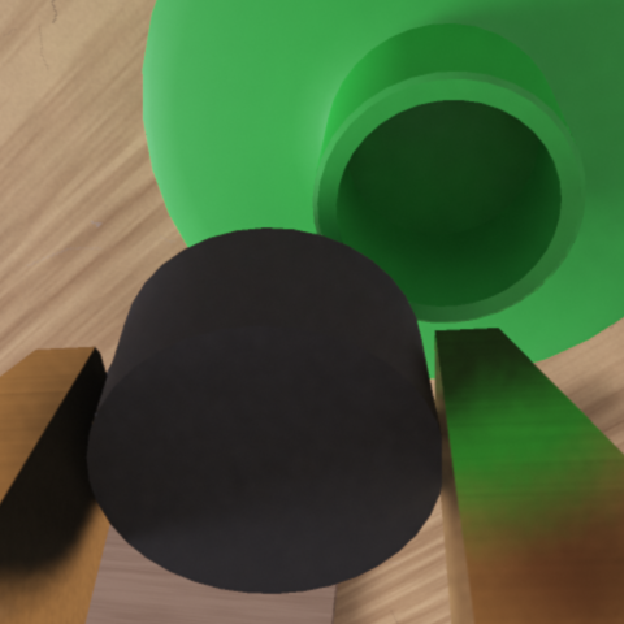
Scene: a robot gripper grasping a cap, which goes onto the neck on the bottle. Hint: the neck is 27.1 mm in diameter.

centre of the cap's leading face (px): (273, 362)
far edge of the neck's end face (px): (431, 321)
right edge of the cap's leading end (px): (421, 367)
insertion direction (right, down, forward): [0.07, -0.57, 0.82]
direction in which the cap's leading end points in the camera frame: [-0.03, -0.58, 0.82]
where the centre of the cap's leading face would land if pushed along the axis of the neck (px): (279, 335)
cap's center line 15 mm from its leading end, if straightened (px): (253, 454)
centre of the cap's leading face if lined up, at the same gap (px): (449, 234)
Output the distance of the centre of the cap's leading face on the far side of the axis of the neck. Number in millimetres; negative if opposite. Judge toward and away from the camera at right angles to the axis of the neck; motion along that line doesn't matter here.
16.6
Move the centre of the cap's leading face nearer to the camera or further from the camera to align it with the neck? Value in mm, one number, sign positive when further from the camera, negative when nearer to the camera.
-16.6
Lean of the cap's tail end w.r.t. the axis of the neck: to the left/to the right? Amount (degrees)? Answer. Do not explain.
right, 5°
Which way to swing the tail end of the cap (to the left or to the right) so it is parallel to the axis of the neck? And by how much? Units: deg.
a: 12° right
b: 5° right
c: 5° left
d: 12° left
c
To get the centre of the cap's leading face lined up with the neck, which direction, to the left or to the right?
right
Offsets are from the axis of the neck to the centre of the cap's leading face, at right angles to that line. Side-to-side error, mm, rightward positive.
-16.5 mm
